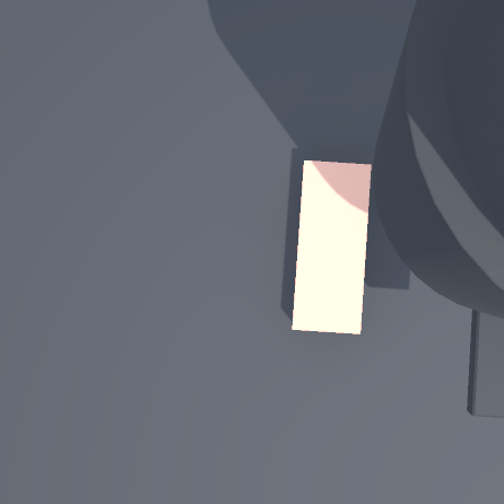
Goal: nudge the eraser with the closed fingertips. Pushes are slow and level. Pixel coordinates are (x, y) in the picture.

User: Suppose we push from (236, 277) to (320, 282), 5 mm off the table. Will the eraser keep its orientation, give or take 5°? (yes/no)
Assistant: no

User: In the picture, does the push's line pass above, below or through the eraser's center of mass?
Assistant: Below it

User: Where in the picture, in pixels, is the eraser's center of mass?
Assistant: (332, 247)

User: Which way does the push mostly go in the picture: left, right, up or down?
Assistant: right
